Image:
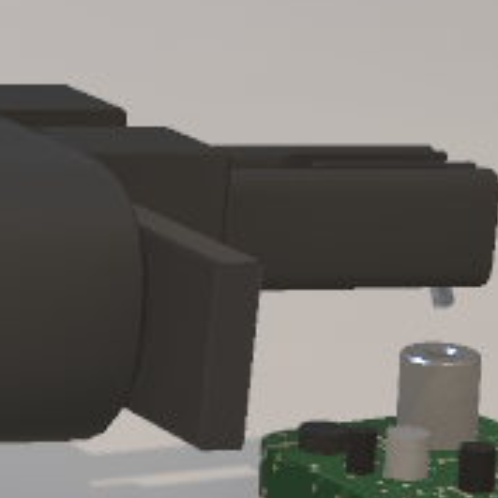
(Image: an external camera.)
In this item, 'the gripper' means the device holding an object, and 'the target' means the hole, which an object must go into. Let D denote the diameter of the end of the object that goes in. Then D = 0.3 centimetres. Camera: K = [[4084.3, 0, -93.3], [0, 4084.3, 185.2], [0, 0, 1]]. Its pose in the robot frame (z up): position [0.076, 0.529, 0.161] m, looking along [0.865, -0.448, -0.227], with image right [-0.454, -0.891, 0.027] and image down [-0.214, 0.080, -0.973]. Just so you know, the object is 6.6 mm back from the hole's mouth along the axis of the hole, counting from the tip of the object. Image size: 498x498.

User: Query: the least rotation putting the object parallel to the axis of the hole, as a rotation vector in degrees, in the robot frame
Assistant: [18, -1, 0]

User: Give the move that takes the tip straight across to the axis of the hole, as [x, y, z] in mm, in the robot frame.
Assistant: [0.0, 0.0, 0.0]

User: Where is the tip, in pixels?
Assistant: [444, 303]

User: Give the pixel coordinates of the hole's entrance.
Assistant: [441, 352]

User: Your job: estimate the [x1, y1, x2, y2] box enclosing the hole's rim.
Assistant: [425, 348, 456, 356]

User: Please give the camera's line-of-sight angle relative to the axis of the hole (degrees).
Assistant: 75

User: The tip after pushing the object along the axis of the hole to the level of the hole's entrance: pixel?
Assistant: [441, 352]
